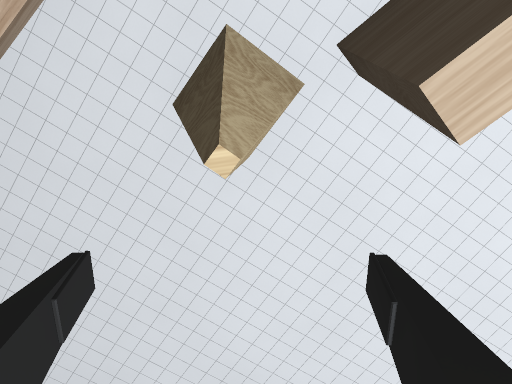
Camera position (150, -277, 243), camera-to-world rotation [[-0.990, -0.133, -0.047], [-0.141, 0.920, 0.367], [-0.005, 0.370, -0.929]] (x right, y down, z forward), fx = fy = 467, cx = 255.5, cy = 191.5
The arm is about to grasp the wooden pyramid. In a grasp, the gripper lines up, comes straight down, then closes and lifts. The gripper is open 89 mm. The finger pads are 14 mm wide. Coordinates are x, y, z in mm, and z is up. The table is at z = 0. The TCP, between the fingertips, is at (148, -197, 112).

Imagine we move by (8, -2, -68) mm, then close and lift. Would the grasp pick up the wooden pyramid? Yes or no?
No
